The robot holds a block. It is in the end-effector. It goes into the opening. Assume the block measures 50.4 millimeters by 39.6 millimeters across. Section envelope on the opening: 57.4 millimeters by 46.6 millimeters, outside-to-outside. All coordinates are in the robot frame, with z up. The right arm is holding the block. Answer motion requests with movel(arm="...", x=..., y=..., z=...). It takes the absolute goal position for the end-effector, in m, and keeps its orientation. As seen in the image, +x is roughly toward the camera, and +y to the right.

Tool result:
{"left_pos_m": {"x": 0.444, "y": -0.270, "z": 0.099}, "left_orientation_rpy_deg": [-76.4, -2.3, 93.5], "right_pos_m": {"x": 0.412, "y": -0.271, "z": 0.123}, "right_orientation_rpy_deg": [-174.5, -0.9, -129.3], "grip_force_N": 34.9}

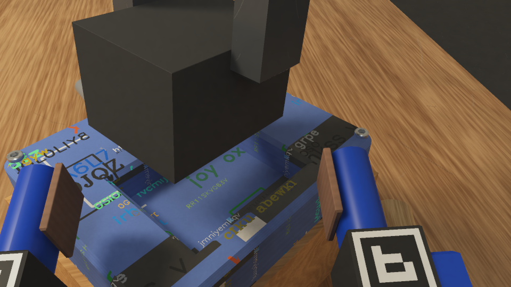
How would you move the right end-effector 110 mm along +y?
movel(arm="right", x=0.412, y=-0.161, z=0.123)
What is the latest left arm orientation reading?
[-76.4, -2.3, 93.5]
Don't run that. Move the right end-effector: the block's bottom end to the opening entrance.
movel(arm="right", x=0.408, y=-0.265, z=0.097)
